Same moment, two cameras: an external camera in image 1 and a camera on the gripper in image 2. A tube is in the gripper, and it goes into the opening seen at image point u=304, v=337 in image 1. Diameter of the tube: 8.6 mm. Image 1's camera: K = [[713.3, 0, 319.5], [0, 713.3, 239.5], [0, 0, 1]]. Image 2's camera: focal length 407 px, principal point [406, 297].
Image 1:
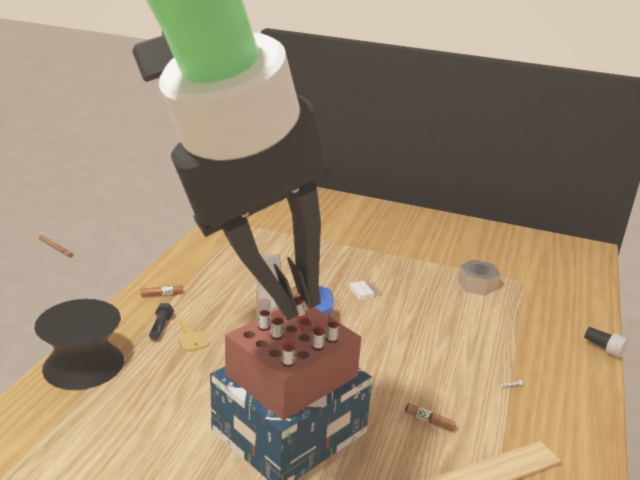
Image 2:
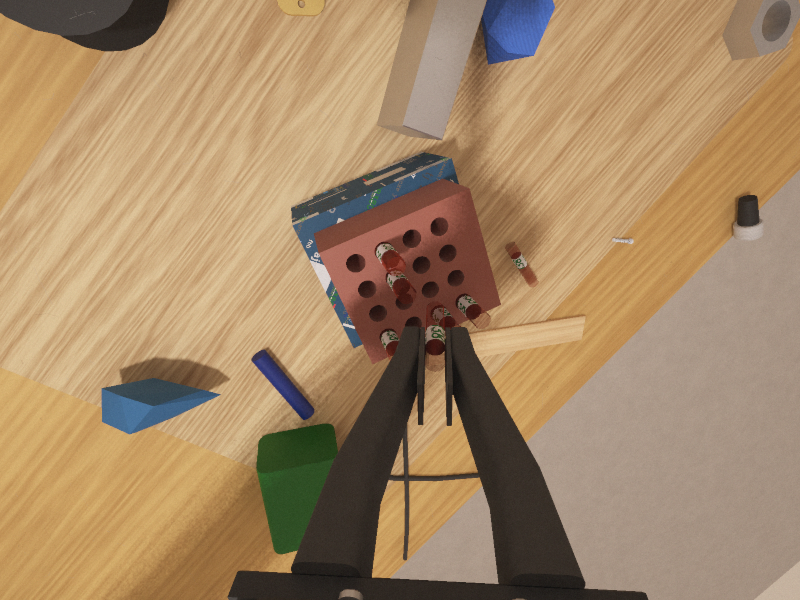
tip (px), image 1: [307, 330]
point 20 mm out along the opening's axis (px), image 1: [305, 315]
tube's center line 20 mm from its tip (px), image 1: [301, 312]
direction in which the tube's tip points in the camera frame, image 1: [0.20, 0.73, 0.66]
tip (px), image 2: [435, 308]
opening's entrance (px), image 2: [430, 289]
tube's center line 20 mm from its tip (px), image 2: [435, 331]
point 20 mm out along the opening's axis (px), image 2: [443, 305]
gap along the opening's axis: 10.4 mm
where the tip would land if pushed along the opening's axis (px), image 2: [428, 299]
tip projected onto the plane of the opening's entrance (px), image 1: [306, 342]
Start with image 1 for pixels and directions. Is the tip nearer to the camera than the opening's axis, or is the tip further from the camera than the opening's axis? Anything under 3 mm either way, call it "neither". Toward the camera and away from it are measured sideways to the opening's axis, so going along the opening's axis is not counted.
nearer
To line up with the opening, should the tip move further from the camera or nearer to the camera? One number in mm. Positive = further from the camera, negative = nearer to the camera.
5.3
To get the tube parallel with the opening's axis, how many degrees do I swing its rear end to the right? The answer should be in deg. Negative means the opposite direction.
14
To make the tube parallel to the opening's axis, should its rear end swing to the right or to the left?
right
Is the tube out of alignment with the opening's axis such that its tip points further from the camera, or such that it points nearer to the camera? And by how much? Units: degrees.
further, 14°
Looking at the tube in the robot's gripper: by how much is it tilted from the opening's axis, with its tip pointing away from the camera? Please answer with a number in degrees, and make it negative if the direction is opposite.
14
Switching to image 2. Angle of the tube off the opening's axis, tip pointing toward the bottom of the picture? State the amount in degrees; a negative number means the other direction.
-6
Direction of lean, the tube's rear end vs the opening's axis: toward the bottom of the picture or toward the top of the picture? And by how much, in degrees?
down, 6°
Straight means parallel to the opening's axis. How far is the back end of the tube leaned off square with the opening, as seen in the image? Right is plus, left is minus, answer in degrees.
-19°
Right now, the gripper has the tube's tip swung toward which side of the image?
Right
